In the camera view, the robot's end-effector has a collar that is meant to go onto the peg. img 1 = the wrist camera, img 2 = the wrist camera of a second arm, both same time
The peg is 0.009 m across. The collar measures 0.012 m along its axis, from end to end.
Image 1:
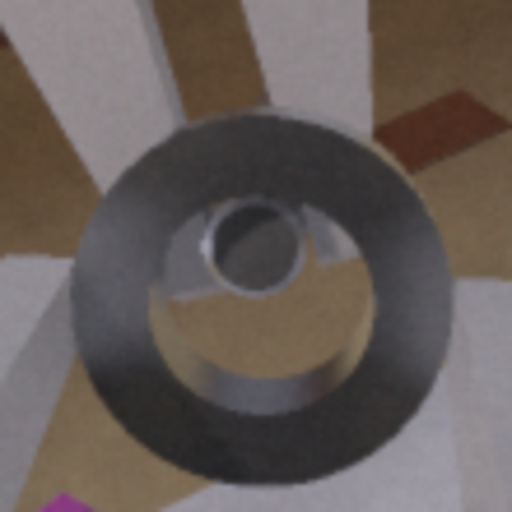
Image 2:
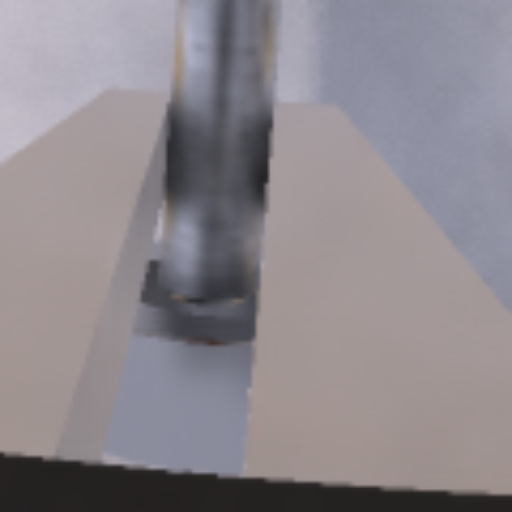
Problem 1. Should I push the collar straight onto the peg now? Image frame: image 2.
Yes. It's lined up and straight, so push it straight on.
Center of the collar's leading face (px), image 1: [267, 279]
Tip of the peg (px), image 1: [254, 248]
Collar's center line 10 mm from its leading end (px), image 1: [262, 302]
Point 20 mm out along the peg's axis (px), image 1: [240, 295]
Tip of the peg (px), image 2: [208, 292]
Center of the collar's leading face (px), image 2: [213, 285]
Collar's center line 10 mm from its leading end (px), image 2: [206, 387]
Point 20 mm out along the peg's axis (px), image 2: [192, 493]
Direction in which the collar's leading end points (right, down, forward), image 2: [0.06, -0.98, -0.17]
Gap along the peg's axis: 0.3 mm
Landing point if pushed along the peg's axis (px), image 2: [214, 282]
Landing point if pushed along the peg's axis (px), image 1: [267, 278]
